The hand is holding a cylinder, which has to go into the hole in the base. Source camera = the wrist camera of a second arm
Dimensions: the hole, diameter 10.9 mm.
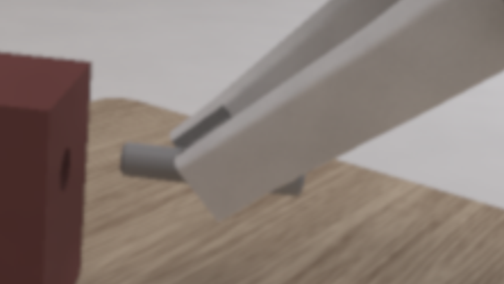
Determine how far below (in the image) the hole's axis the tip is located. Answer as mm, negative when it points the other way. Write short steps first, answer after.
Tip at x=121, y=158, hole at x=65, y=169
Gap along the axis ≈ 9.1 mm
Pushed straight in, it lands at x=89, y=154
Its miss has a component of 17.7 px up in the image
Scale that way ≈ 3.88 px/mm
Offset = 17.7 / 3.88 = 4.6 mm
Answer: -4.6

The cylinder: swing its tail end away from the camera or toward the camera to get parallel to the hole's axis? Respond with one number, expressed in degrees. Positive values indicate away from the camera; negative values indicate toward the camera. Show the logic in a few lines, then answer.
If it were straight, the cylinder would be seen about 83° from end-on
It's seen about 83° from end-on
Its tail end leans 83 - 83 = 0°
Answer: 0

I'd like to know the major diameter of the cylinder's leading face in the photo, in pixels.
27 px

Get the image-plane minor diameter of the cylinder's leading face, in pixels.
3 px

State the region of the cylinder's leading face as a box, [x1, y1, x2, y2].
[119, 145, 124, 171]

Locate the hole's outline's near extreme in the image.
x=60, y=169

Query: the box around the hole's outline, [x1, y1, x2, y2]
[60, 147, 70, 192]

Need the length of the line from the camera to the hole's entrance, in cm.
19.2 cm

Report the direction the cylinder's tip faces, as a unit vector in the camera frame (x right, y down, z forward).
[-0.99, -0.12, 0.11]

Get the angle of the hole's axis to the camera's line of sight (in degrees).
79°

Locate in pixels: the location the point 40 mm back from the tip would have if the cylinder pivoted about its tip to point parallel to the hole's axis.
x=267, y=176
